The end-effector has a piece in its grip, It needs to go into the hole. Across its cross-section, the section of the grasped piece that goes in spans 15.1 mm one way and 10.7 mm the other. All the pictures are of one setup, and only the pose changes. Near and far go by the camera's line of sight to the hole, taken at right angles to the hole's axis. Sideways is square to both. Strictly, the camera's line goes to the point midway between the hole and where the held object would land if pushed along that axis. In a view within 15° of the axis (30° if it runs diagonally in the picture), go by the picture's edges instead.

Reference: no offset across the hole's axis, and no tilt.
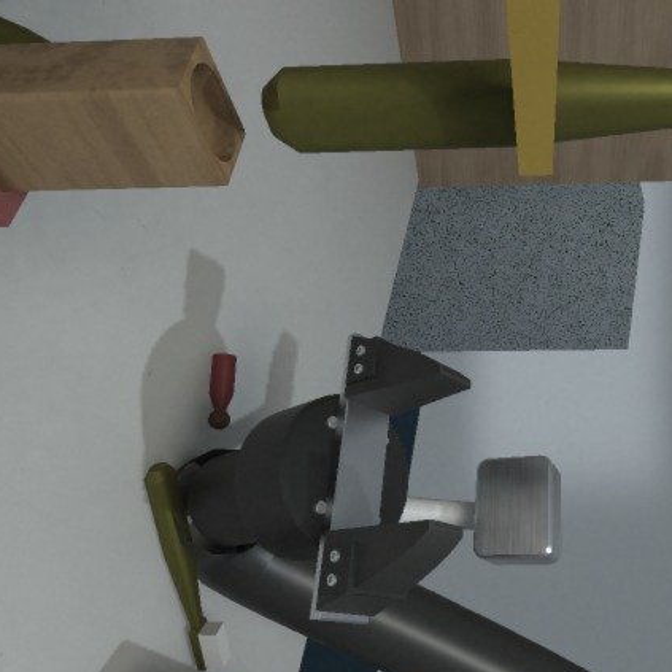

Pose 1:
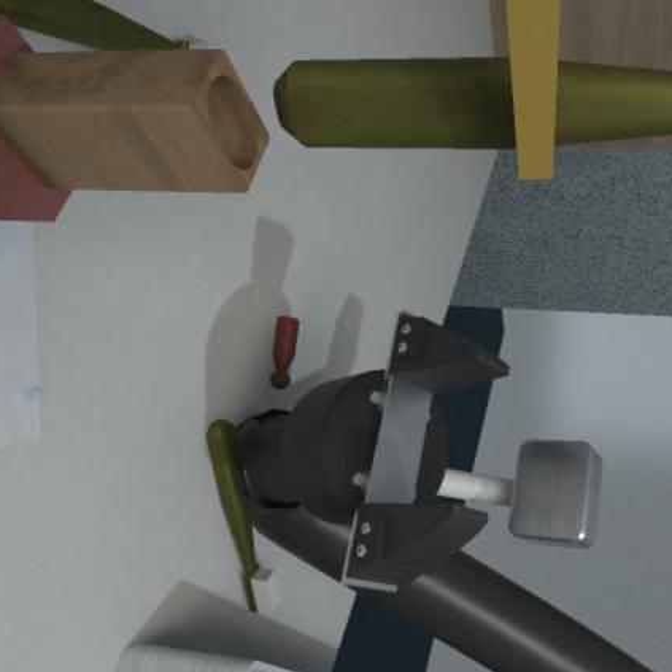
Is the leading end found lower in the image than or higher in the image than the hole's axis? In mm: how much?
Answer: 3 mm higher

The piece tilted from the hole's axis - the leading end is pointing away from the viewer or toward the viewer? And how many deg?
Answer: 0°

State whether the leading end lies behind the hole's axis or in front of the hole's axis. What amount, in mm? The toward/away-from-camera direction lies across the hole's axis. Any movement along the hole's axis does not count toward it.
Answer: 4 mm behind

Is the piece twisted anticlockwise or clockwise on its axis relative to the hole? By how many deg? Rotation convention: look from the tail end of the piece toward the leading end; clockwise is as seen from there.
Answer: 29° clockwise

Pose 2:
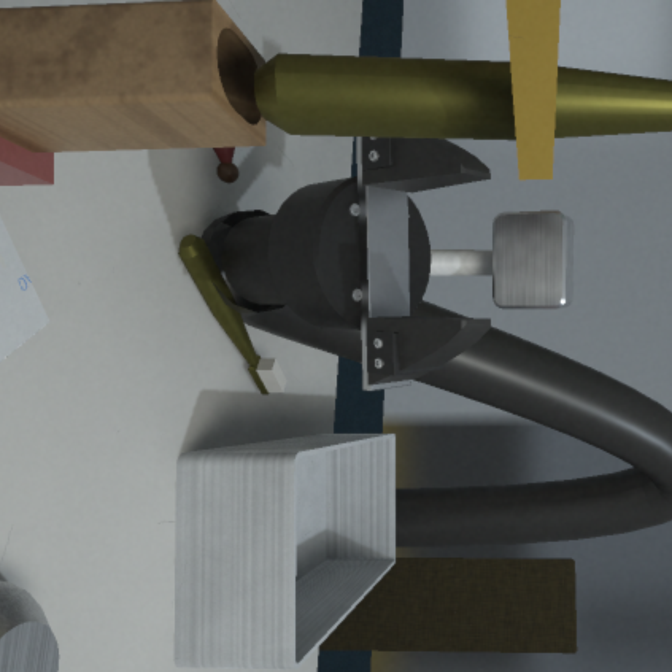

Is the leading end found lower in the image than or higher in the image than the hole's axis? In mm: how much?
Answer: 3 mm lower

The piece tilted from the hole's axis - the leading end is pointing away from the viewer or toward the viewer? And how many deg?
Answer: 9° toward

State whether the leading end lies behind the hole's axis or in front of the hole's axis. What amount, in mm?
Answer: 1 mm in front

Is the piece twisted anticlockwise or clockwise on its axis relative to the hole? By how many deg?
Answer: 2° clockwise

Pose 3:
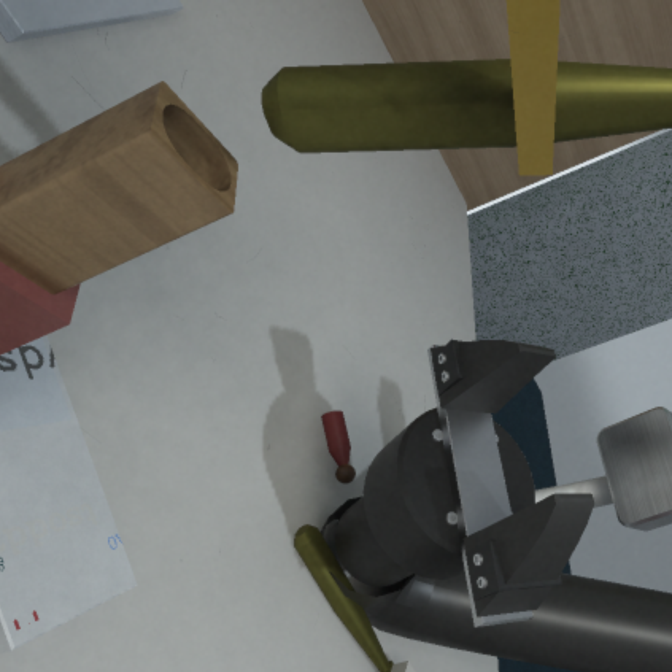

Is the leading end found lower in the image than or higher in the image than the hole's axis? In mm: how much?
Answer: 0 mm

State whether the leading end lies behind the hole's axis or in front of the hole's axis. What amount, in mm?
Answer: 0 mm

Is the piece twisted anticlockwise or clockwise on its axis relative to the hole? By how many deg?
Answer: 0°

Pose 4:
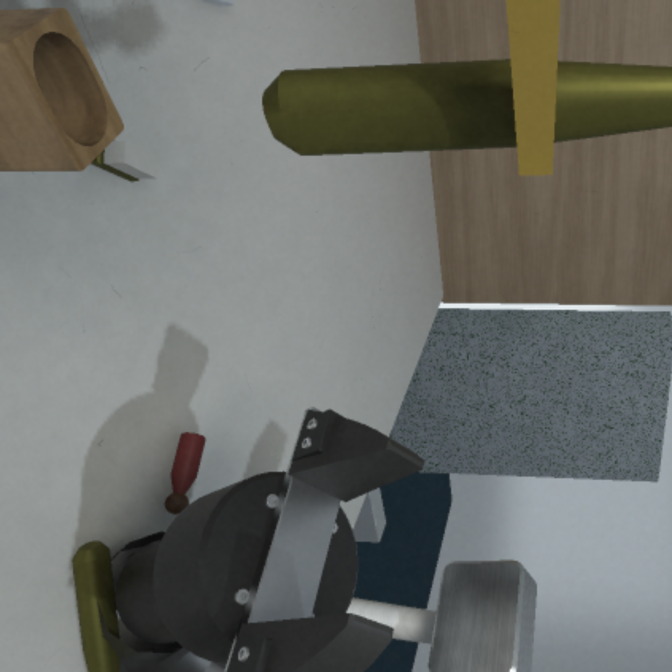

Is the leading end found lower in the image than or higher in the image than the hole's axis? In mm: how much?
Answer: 4 mm lower

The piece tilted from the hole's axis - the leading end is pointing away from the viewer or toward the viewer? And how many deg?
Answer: 3° toward

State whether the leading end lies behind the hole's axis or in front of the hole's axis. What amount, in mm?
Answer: 14 mm behind

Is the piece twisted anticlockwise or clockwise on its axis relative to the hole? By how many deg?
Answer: 10° anticlockwise

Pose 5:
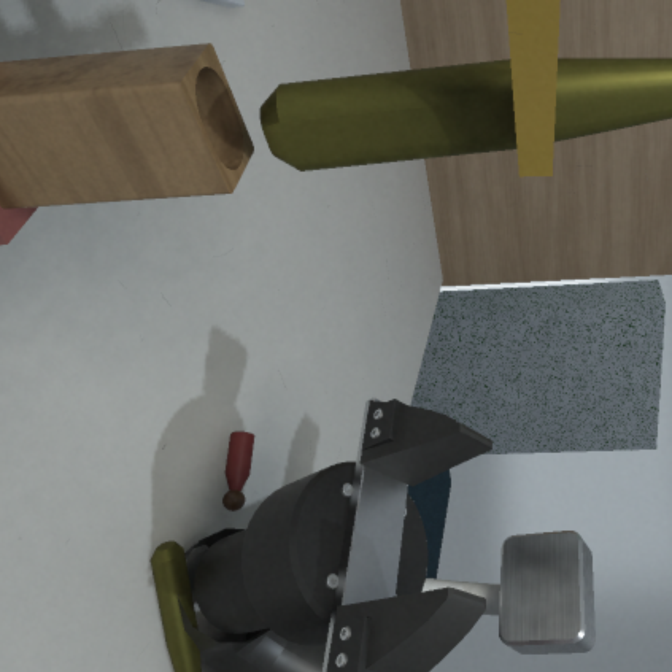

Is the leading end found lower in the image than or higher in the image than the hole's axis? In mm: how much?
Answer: 2 mm lower

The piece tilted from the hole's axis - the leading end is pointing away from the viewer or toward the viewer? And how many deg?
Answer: 4° toward

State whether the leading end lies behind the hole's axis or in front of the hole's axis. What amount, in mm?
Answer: 1 mm behind

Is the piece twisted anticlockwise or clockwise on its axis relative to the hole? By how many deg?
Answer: 1° anticlockwise

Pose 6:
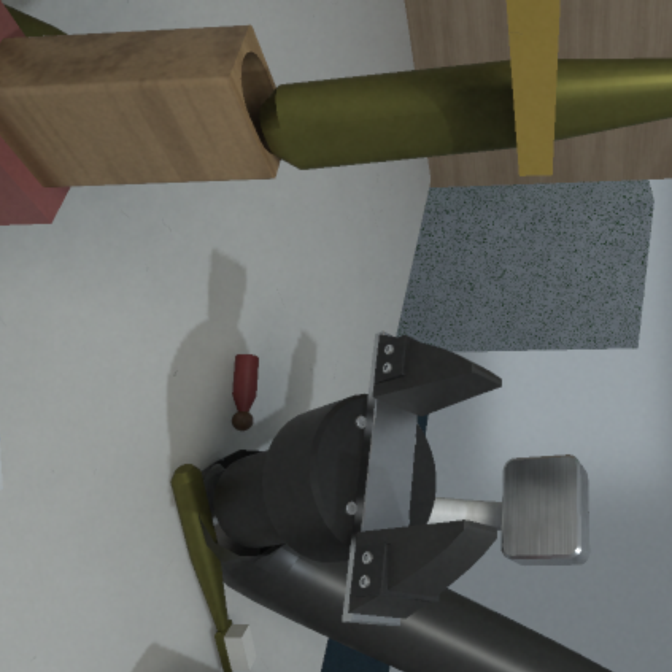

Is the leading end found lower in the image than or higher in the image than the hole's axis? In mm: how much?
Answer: 4 mm lower

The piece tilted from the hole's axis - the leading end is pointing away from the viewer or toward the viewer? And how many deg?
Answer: 3° toward

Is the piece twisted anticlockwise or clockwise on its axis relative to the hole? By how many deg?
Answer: 0°
